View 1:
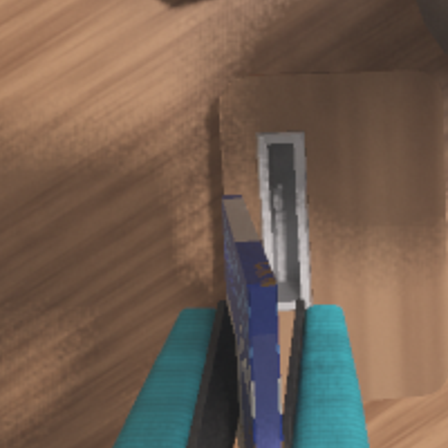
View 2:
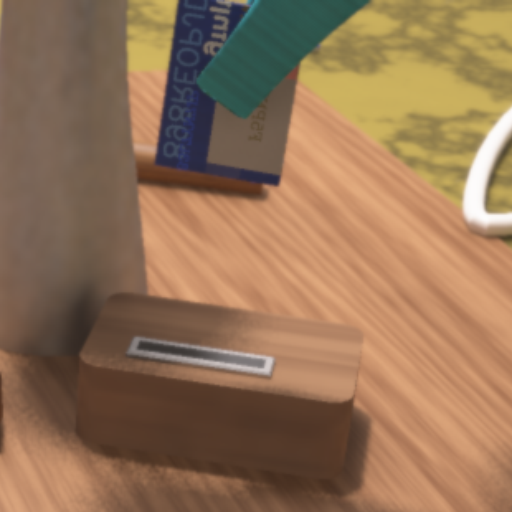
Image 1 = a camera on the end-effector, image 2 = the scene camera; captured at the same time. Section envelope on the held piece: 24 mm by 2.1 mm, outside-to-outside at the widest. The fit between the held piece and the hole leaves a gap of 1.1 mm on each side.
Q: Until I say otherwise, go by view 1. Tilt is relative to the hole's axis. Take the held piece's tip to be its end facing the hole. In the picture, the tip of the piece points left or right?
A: left
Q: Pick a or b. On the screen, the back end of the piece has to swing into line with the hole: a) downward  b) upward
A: b
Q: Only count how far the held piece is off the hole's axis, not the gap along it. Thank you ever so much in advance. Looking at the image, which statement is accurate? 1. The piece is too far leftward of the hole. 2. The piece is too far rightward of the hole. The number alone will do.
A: 1
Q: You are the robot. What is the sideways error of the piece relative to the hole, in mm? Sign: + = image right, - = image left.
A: -3.8 mm
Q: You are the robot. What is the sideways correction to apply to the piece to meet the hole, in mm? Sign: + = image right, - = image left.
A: +3.8 mm
